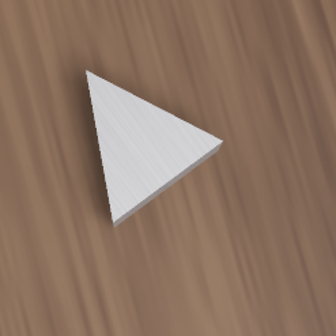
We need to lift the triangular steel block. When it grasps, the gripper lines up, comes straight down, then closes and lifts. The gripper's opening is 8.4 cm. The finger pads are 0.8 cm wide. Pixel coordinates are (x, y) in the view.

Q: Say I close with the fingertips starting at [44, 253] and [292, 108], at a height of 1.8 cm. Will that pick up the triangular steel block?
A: Yes
